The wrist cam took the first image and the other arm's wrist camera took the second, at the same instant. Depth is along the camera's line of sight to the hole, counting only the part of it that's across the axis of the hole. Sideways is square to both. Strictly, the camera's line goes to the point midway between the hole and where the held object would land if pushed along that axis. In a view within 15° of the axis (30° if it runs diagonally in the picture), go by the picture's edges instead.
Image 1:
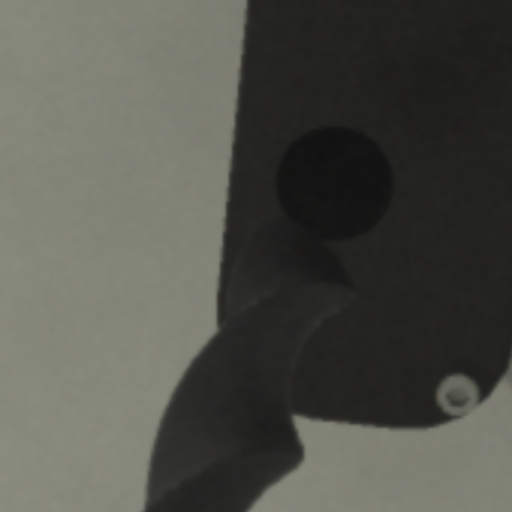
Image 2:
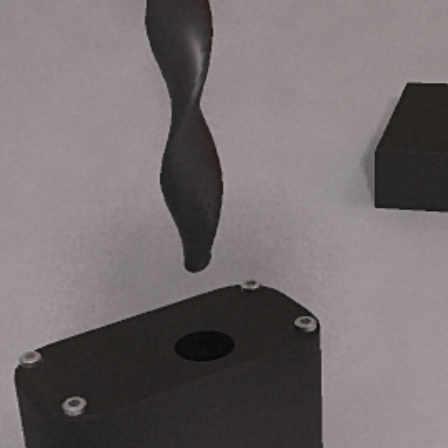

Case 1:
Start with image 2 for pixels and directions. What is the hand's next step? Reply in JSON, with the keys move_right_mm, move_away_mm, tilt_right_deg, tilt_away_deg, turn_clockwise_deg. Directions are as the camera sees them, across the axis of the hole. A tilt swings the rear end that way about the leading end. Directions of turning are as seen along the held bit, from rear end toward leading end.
{"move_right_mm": 0.1, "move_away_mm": 0.1, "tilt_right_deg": 0, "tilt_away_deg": 0, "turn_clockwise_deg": 0}
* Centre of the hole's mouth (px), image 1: (334, 183)
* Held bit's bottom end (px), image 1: (303, 260)
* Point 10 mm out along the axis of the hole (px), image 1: (319, 221)
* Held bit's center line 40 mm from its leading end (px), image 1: (218, 474)
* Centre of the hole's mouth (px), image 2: (204, 345)
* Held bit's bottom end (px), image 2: (197, 259)
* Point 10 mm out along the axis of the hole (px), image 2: (201, 302)
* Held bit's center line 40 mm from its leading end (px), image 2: (181, 59)
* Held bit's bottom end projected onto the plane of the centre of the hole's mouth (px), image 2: (204, 345)
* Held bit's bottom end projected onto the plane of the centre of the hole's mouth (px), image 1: (334, 182)
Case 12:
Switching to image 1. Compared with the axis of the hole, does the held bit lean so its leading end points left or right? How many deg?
0 degrees
